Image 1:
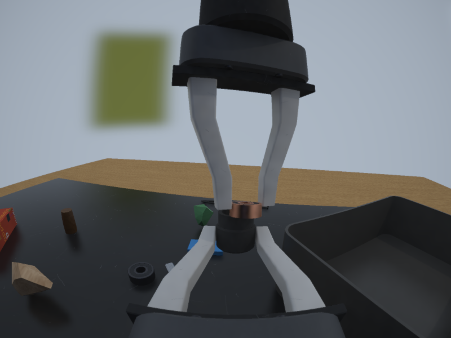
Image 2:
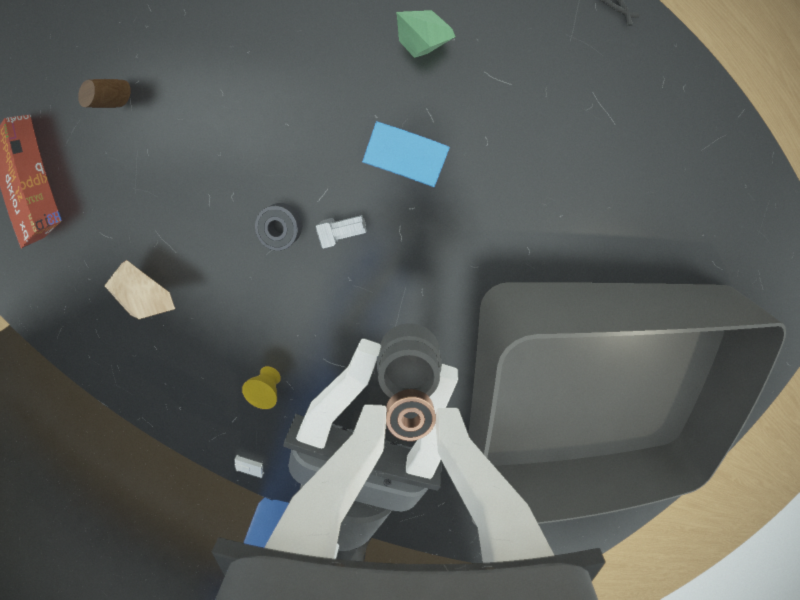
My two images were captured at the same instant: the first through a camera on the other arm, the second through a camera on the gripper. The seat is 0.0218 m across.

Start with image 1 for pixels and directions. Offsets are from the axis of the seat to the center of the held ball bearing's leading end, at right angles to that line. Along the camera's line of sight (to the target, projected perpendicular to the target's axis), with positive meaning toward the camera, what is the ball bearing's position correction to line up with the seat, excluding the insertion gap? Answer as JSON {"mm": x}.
{"mm": -15.0}

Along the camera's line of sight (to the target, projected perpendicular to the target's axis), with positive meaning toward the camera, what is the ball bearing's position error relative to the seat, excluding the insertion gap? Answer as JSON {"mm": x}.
{"mm": 15.0}

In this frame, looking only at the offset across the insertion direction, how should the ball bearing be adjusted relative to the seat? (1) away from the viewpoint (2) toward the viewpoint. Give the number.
1

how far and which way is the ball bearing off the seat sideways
6.6 mm right

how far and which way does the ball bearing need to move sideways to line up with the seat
6.6 mm left

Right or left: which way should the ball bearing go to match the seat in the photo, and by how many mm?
Left, 6.6 mm

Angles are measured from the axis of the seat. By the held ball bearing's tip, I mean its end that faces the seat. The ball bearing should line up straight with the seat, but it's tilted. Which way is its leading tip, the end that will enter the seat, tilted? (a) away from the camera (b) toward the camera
b

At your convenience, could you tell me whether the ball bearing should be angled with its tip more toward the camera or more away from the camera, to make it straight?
Away
